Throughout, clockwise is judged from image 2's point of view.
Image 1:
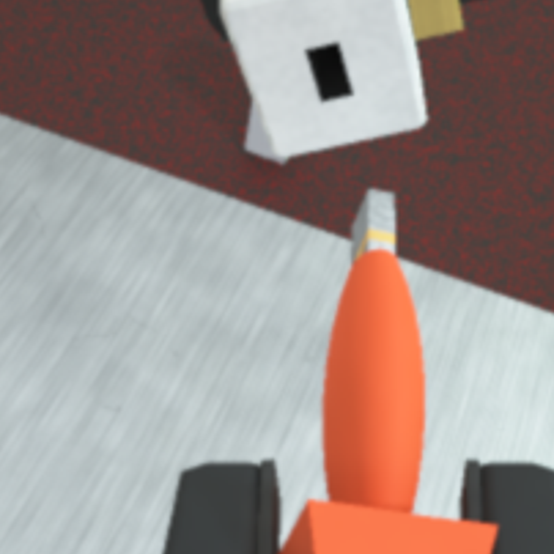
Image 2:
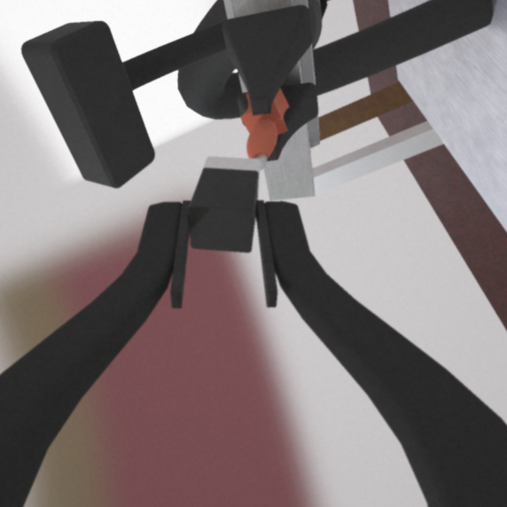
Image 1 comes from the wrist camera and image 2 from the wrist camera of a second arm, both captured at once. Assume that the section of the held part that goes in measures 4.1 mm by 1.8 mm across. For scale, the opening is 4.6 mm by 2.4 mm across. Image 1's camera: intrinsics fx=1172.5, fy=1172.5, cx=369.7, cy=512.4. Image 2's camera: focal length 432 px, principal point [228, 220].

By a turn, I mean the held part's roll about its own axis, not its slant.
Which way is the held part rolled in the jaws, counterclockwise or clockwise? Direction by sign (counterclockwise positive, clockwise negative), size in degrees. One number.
+17.0
